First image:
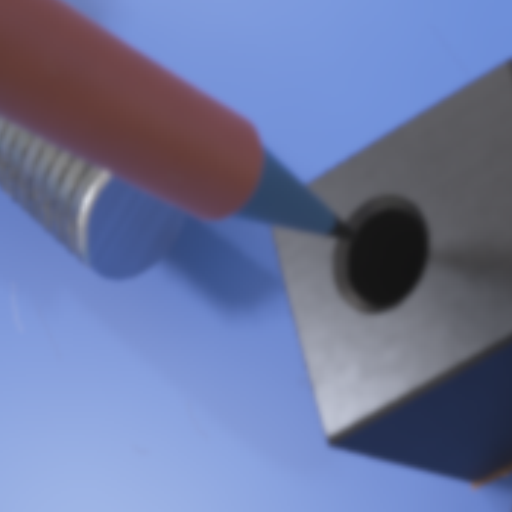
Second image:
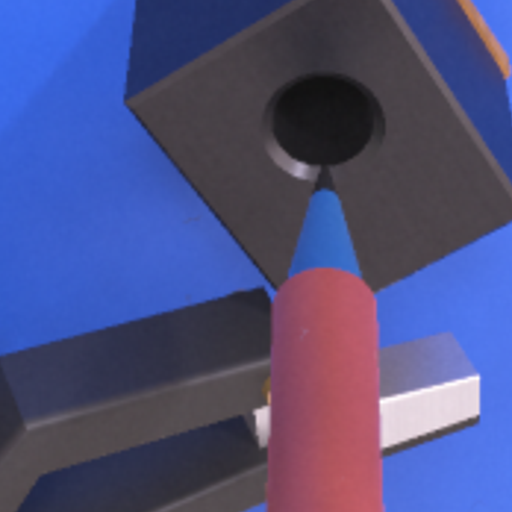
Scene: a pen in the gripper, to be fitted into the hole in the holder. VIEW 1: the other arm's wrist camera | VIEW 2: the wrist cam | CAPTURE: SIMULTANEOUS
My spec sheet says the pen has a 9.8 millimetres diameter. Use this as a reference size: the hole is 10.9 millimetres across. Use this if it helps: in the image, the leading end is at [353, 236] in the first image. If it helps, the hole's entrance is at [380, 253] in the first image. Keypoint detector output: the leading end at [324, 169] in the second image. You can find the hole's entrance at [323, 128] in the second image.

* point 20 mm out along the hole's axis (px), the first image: [264, 192]
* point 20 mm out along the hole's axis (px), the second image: [327, 236]
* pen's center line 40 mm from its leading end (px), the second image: [324, 437]
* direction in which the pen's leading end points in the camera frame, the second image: [0.00, -0.73, 0.69]
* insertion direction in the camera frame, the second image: [-0.02, -0.69, 0.72]
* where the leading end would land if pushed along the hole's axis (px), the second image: [323, 136]
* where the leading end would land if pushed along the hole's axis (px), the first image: [387, 254]
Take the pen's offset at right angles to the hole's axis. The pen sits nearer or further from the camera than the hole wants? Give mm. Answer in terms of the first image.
Nearer, 1.0 mm.
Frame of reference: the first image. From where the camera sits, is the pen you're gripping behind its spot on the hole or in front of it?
In front
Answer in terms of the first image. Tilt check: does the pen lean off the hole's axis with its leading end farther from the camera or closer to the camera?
farther
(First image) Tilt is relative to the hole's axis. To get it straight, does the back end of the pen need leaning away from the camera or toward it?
Away from the camera
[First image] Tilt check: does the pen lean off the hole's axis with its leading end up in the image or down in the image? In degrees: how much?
up, 0.3°
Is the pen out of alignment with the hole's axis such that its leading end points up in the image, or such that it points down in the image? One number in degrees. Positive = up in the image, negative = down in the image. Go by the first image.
0.3
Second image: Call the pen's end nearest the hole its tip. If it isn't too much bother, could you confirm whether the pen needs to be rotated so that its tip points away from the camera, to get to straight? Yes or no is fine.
Yes
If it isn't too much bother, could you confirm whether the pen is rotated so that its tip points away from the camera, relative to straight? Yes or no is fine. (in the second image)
No
